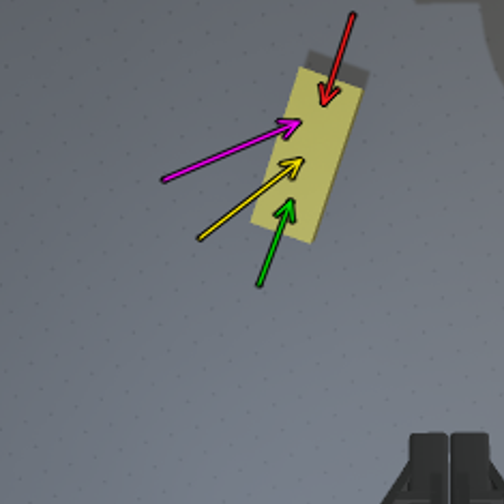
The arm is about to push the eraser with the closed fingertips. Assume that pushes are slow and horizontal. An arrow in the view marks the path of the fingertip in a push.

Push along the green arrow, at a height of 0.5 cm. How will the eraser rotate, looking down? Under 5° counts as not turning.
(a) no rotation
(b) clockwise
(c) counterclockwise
a
